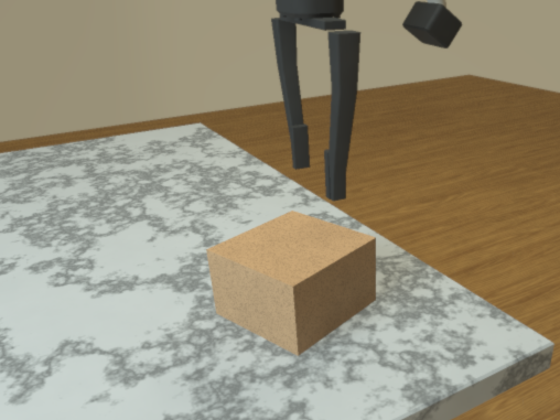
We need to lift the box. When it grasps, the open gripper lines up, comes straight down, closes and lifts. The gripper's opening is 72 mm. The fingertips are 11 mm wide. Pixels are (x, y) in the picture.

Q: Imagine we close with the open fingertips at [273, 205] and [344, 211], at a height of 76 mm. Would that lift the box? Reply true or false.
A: false
